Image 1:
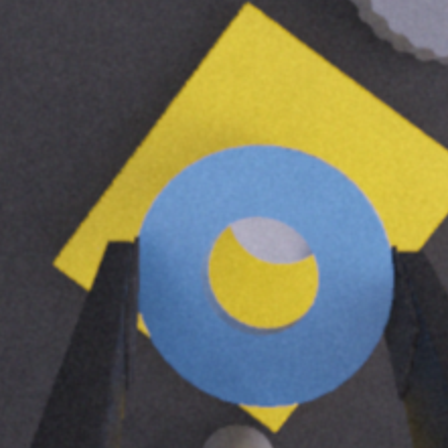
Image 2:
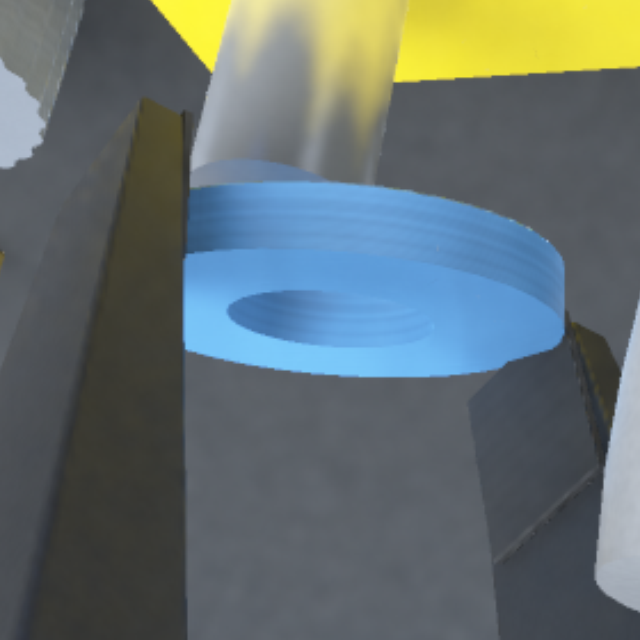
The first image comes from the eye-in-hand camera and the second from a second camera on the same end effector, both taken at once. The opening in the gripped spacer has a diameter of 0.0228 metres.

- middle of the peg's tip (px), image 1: (282, 210)
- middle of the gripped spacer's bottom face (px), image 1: (264, 270)
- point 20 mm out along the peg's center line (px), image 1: (285, 225)
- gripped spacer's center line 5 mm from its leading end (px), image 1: (260, 274)
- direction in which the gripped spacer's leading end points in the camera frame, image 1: [0.23, 0.00, 0.97]
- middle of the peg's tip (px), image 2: (274, 205)
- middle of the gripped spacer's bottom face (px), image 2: (333, 258)
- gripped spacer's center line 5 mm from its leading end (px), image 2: (330, 301)
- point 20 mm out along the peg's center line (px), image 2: (239, 362)
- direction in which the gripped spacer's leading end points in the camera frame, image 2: [0.10, -0.90, 0.43]
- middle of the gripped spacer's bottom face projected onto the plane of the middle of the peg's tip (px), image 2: (347, 189)
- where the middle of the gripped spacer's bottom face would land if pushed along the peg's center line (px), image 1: (263, 262)
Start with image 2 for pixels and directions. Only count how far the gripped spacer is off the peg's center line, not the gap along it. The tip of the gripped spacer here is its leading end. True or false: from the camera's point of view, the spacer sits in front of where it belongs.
True
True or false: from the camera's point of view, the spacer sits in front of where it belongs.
True
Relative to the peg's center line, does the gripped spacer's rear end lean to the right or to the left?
right
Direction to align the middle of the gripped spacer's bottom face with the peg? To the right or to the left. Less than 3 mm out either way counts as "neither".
left
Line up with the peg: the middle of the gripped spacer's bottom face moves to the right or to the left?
left
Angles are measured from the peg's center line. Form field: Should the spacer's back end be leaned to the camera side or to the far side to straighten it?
The back end should be leaned 6° to the camera side.
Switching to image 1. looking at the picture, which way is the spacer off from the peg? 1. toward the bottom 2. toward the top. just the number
1
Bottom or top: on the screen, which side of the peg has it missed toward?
bottom
